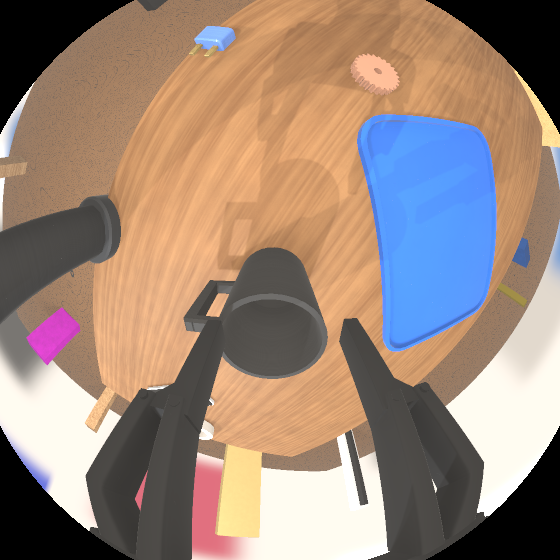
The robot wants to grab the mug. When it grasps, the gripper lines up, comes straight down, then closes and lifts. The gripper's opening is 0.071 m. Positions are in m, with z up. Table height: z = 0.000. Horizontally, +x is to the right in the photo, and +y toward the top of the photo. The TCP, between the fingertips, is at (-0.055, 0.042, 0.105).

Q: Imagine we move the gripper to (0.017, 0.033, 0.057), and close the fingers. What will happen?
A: A finger hits the mug on the way in.

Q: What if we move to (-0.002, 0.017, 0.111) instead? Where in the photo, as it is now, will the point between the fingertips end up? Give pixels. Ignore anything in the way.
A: (360, 363)

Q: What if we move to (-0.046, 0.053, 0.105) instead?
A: (300, 317)

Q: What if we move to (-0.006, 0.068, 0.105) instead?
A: (370, 293)

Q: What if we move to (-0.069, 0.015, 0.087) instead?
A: (263, 345)

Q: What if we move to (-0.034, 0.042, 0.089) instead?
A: (314, 317)

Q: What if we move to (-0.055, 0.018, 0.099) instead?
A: (282, 354)

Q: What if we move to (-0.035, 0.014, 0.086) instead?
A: (308, 345)
